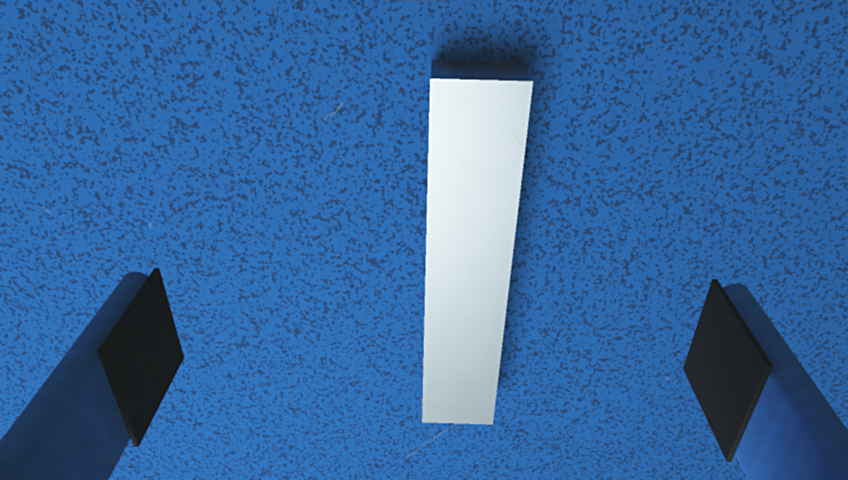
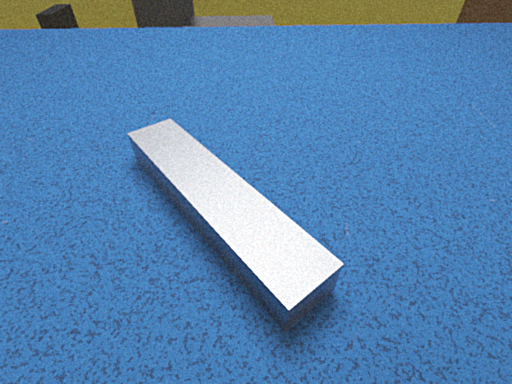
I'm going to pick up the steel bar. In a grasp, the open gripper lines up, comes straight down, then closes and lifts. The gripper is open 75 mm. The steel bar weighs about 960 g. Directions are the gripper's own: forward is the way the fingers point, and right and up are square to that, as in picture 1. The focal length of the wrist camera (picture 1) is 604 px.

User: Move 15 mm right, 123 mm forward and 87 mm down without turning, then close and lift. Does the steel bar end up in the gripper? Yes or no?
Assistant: No

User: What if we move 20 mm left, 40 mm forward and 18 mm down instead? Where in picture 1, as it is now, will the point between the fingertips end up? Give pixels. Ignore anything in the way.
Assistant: (342, 262)

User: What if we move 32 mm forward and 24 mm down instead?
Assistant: (432, 308)
